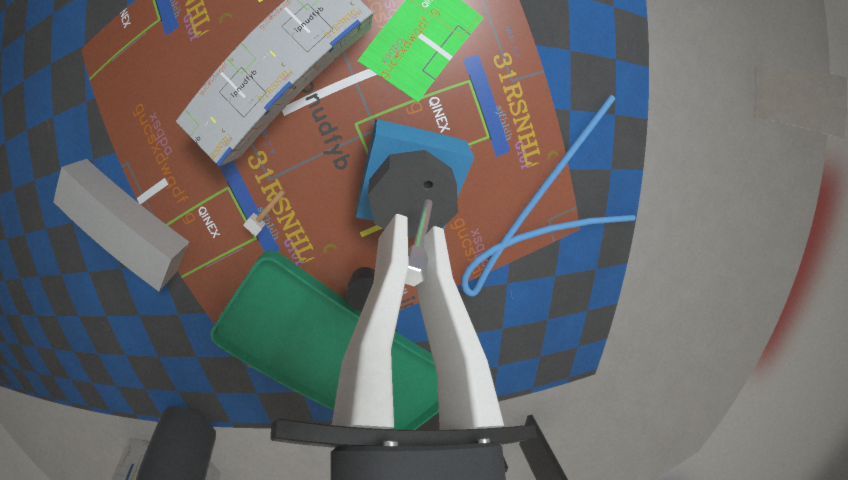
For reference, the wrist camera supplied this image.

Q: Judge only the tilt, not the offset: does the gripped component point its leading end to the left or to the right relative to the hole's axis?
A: right
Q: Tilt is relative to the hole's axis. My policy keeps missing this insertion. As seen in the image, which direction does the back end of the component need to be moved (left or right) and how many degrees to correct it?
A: Right, 11 degrees
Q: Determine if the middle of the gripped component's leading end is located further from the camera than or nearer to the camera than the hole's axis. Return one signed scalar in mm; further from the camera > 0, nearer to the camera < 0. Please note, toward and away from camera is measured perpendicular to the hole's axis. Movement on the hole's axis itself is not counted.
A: +1
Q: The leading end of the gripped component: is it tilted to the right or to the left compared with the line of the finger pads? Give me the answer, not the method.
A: right
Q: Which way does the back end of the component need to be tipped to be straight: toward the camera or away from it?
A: The back end needs to be tipped away from the camera.
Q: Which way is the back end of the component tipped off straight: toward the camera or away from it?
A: The back end is tipped toward the camera.
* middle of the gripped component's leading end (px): [427, 203]
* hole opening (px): [428, 185]
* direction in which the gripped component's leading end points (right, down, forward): [0.12, -0.56, 0.82]
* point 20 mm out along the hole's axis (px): [431, 204]
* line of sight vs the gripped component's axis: 29 degrees
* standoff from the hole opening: 17 mm
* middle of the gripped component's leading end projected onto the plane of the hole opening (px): [425, 187]
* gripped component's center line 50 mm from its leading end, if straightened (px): [438, 267]
